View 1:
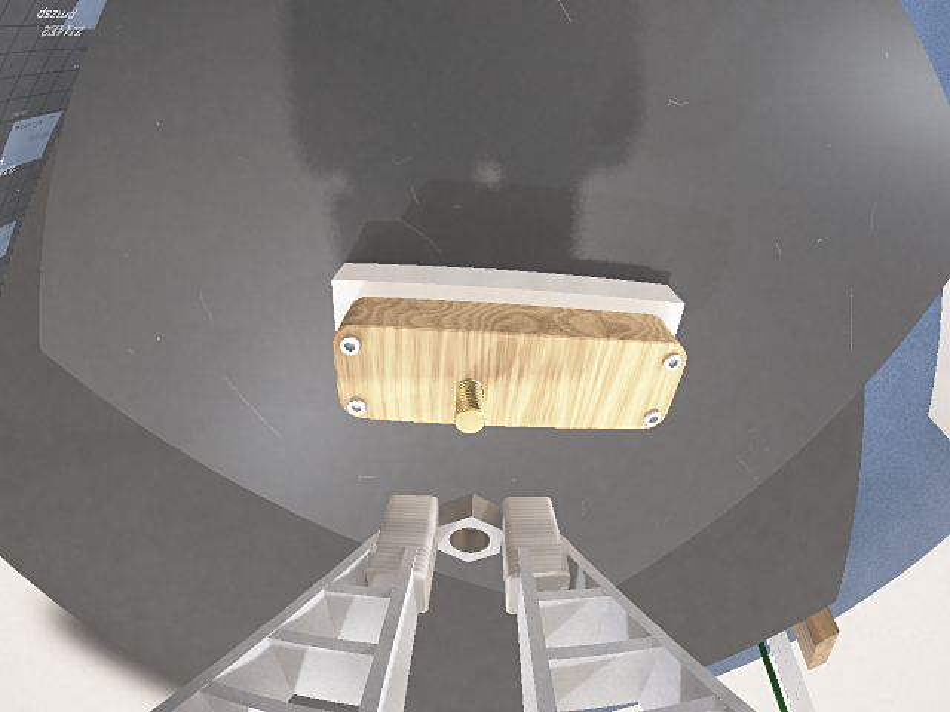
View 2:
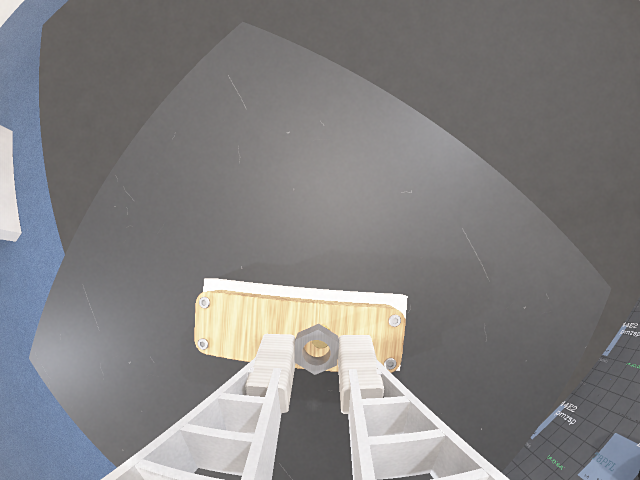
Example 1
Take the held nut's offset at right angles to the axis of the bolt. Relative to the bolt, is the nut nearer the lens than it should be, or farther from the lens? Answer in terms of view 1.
Farther

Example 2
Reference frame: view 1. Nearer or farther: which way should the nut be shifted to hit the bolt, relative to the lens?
Nearer

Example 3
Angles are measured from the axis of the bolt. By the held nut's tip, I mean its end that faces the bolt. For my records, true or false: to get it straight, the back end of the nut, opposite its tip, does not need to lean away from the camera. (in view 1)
False

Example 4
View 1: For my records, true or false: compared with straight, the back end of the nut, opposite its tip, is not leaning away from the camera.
True

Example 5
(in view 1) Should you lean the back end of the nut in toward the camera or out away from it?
away
